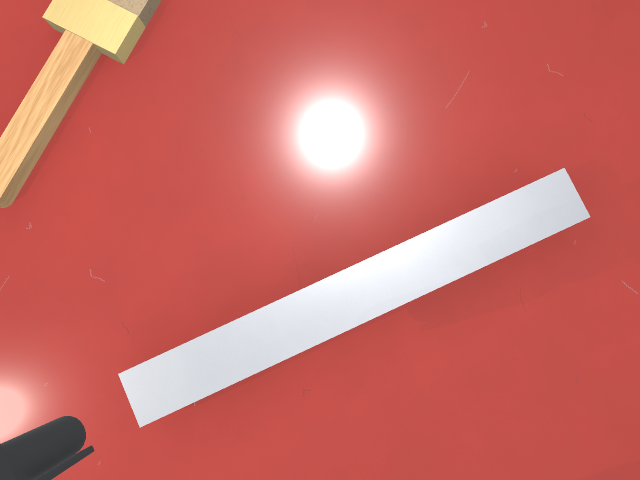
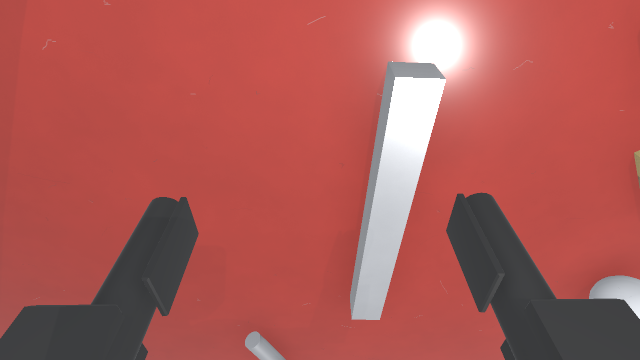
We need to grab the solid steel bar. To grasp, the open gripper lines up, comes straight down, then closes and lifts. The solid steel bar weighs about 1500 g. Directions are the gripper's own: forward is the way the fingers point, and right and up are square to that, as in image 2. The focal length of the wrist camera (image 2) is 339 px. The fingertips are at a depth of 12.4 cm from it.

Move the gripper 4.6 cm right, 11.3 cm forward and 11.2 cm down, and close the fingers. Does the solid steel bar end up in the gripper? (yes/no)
yes
